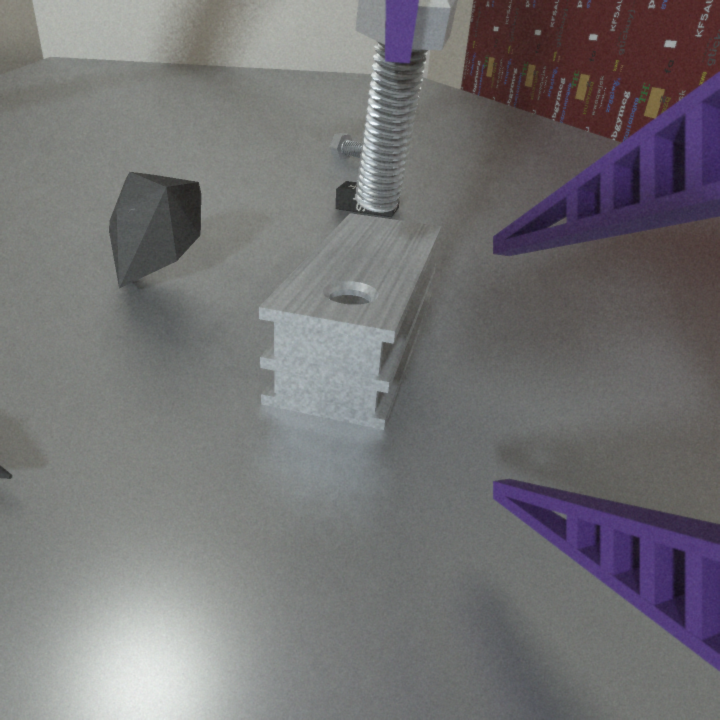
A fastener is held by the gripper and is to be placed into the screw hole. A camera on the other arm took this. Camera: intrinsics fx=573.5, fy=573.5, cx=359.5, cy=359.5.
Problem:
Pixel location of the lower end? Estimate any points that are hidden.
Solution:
[376, 200]
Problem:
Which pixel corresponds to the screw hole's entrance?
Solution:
[350, 292]
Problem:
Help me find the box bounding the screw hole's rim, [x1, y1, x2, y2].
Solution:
[329, 283, 371, 301]
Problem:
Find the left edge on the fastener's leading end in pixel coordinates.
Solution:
[355, 198]
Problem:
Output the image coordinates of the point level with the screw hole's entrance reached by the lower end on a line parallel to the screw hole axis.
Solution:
[369, 295]
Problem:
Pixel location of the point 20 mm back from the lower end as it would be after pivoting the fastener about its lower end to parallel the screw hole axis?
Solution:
[383, 120]
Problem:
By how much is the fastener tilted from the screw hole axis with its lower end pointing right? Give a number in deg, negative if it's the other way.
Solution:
-4
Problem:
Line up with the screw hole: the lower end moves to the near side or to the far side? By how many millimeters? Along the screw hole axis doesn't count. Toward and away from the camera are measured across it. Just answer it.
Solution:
0.8 mm to the far side
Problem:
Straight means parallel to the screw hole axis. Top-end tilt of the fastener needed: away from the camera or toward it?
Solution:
The top end needs tilting 15° away from the camera.
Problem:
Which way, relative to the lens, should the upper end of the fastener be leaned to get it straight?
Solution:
Away from the lens
